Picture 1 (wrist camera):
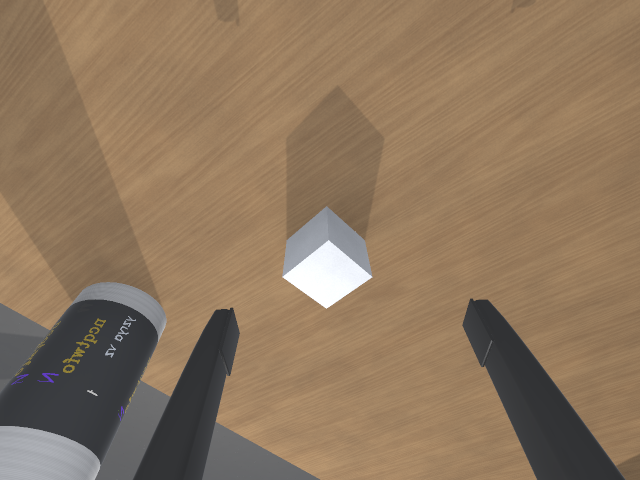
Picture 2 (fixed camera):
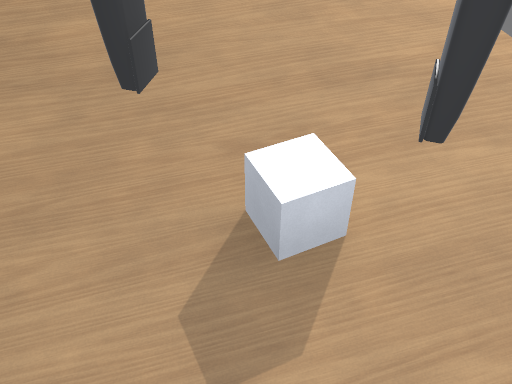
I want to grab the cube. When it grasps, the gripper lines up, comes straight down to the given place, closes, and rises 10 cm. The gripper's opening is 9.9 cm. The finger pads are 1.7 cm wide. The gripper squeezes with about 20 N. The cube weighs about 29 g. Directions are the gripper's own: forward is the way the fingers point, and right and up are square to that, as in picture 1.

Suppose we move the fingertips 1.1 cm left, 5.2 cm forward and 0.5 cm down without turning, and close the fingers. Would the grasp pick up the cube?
Yes
